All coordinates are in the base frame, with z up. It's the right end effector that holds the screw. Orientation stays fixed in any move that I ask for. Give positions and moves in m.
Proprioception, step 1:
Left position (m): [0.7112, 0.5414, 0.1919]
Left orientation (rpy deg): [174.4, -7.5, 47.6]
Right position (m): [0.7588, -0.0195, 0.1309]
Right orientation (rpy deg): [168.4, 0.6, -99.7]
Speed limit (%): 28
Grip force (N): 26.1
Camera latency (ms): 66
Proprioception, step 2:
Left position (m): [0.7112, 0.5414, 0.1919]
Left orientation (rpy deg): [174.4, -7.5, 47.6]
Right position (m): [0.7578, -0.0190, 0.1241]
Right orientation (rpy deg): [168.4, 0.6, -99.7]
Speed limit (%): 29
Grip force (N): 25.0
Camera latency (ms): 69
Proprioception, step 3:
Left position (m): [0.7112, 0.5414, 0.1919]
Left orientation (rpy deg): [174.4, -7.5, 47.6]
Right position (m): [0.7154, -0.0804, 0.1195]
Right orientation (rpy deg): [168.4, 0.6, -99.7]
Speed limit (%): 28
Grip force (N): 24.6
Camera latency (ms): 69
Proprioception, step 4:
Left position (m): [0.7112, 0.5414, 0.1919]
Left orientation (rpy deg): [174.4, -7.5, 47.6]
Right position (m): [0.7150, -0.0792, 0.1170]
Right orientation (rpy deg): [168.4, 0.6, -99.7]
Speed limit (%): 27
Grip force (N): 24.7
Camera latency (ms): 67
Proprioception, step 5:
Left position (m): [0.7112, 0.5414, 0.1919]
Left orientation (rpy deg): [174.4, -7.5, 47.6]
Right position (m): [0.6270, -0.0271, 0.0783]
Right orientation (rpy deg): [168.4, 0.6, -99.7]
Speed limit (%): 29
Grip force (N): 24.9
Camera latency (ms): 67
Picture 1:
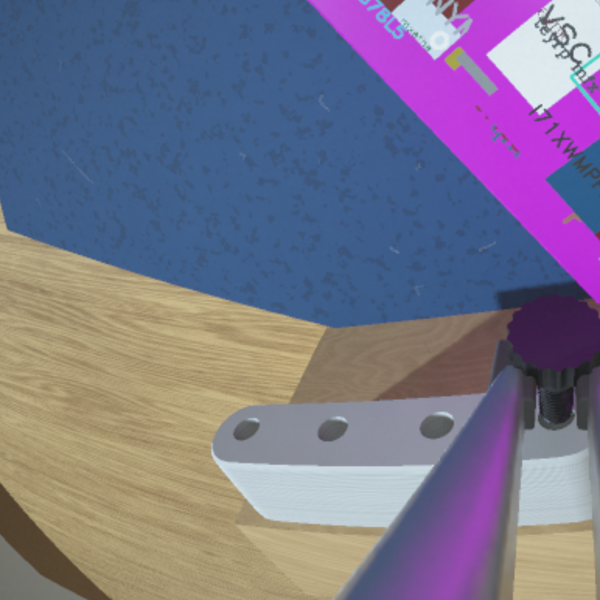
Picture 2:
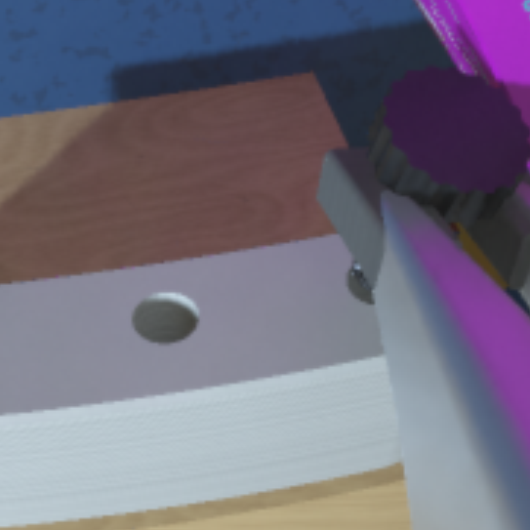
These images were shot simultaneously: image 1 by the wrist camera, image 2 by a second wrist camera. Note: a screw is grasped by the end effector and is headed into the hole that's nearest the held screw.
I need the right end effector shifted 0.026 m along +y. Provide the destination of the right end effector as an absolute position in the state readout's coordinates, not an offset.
[0.6270, -0.0011, 0.0783]

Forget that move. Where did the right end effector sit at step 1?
[0.7588, -0.0195, 0.1309]

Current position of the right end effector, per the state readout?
[0.6270, -0.0271, 0.0783]
